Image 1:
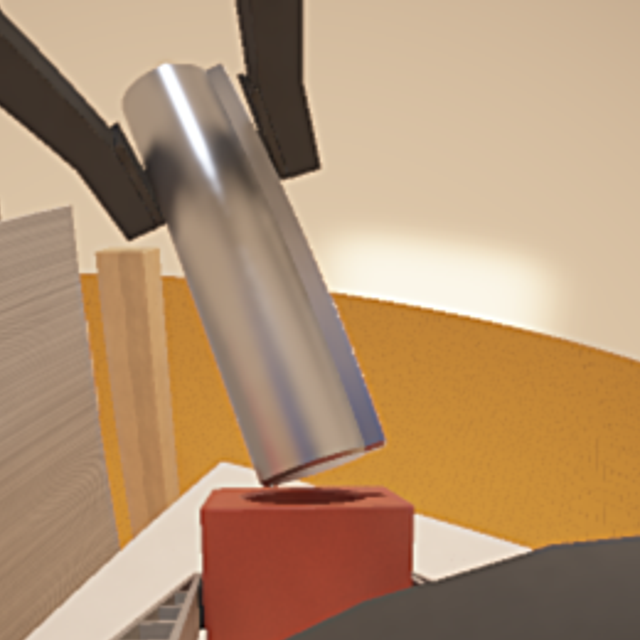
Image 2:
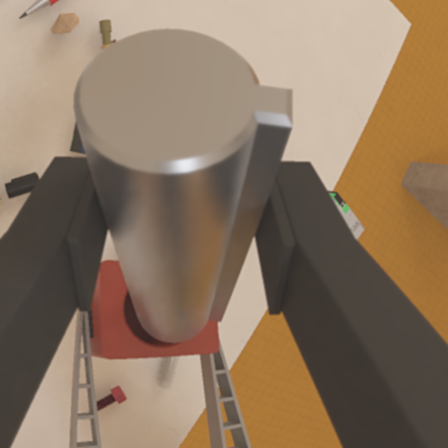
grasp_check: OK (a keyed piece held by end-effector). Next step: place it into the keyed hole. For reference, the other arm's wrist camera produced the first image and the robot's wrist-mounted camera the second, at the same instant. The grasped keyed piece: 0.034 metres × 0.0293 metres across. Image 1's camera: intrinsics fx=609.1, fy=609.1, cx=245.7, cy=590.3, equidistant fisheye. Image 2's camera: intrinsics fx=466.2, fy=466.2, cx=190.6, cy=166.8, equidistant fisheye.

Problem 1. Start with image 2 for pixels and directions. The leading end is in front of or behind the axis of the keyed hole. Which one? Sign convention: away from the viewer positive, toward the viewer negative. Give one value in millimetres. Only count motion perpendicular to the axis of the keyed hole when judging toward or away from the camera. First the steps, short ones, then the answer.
Image 2: leading end at (173, 307), keyed hole at (161, 308)
Image 1: leading end at (315, 470), keyed hole at (303, 495)
Let g be the gap along the axis, d the offset away from image 2's camera, and s the offset downward in image 2
s ≈ 0.8 mm
In image 2 it looks 4.8 mm out along the axis: 0.3 g + 0.95 d - 0.01 s = 4.8
In image 1 it looks 6.4 mm out along the axis: 0.99 g + 0.04 d - 0.13 s = 6.4
Solving: g = 6.4 mm, d = 3.0 mm
So: 3.0
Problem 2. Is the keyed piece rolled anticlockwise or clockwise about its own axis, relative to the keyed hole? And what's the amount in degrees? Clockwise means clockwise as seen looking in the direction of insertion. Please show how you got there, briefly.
Across its leading end, its midline runs from (134, 301) to (213, 312)
Matched to the keyed hole, that would run from (133, 310) to (213, 303)
So it's rolled about 13° clockwise
So: clockwise, 13°
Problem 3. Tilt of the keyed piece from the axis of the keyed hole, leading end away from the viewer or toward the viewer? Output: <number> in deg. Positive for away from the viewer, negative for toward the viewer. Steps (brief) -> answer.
Leading end at (173, 307)
50 mm back along its center line: (172, 264)
If it were straight, that would be at (226, 293)
The difference has a component of 40.0 px toward the viewer
At about 3.11 px/mm, that's 40.0 / 3.11 = 12.9 mm
Its tail end leans asin(12.9 / 50) = 15° that way, so its leading end points away from the viewer
So: 15
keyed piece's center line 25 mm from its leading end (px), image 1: (282, 379)
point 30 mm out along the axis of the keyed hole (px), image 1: (301, 376)
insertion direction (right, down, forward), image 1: [0.03, 0.96, 0.28]
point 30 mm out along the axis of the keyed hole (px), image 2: (186, 301)
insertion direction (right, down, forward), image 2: [-0.35, 0.36, 0.87]
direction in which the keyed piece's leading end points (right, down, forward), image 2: [-0.03, 0.53, 0.85]
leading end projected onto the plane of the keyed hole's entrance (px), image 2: (168, 308)
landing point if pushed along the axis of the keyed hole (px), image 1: (315, 495)
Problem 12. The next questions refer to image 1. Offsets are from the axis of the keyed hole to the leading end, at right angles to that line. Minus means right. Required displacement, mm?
3.1 mm
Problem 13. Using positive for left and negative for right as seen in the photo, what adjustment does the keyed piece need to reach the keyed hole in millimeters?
+3.1 mm
